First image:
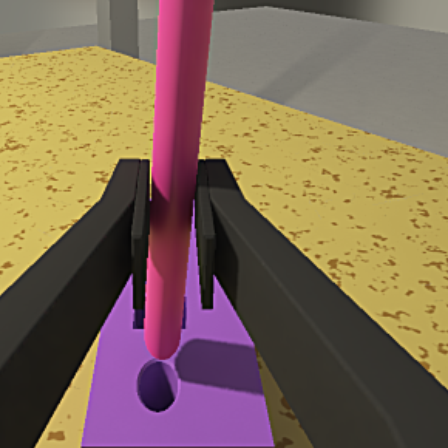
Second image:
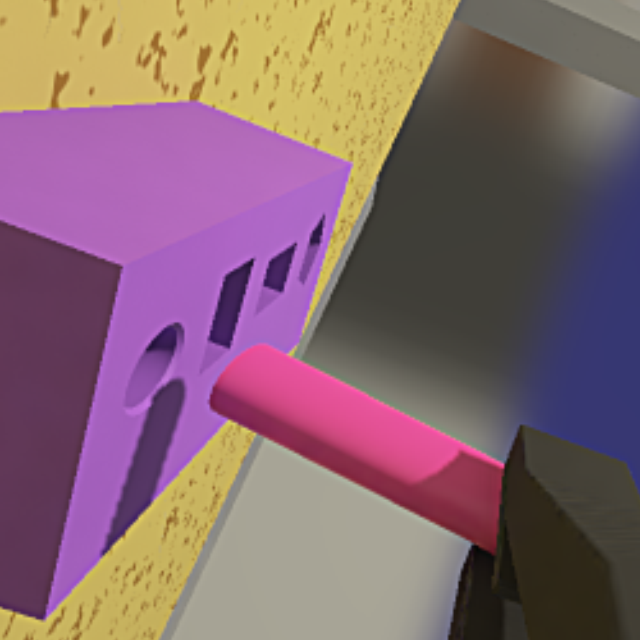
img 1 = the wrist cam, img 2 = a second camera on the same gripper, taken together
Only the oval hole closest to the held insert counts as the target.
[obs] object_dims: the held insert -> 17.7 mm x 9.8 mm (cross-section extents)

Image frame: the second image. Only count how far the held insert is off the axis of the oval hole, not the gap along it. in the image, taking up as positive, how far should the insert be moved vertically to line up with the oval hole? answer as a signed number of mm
-3 mm
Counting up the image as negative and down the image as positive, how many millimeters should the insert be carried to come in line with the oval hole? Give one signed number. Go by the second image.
+3 mm
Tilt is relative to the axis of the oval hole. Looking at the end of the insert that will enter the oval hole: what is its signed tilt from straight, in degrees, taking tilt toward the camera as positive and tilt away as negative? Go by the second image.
-9.1°
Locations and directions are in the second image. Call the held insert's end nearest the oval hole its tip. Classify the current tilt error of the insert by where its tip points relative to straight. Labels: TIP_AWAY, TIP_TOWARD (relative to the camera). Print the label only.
TIP_AWAY
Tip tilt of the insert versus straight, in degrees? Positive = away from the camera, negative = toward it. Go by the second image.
+9.1°
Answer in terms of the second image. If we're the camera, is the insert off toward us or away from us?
away from us
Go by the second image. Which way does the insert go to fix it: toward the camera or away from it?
Toward the camera, 9 mm.
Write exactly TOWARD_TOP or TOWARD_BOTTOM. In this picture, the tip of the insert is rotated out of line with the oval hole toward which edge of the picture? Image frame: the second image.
TOWARD_TOP
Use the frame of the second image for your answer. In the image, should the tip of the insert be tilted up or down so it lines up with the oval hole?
down
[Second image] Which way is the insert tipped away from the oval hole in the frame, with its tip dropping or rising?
rising
